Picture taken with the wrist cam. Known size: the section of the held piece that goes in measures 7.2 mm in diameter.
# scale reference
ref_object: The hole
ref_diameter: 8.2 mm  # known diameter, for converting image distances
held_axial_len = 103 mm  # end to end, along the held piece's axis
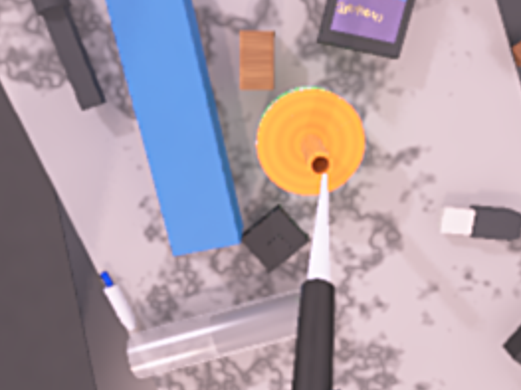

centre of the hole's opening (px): [320, 165]
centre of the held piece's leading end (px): [325, 175]
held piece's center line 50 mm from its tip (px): [318, 275]
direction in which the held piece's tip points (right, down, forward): [0.17, -0.64, 0.75]
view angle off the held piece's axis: 39 degrees
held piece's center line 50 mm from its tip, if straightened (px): [342, 213]
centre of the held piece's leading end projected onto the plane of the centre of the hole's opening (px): [320, 164]
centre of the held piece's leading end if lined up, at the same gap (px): [325, 176]

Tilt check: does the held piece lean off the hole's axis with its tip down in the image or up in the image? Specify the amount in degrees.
up, 27 degrees

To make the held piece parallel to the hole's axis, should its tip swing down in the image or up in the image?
down

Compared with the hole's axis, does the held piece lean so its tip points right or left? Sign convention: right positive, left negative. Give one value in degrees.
6
